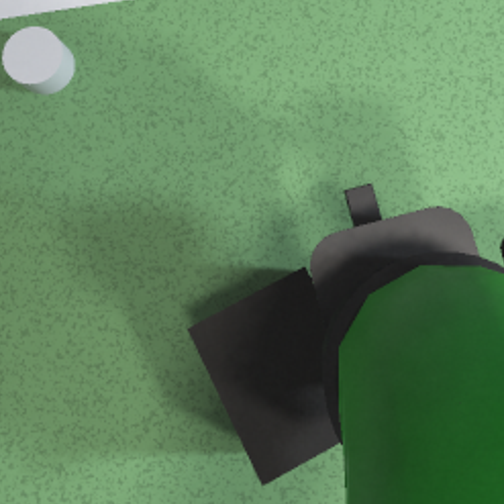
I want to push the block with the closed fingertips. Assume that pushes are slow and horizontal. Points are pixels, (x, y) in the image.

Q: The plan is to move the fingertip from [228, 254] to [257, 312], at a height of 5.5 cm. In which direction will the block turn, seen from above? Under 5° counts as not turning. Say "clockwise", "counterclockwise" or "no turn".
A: no turn
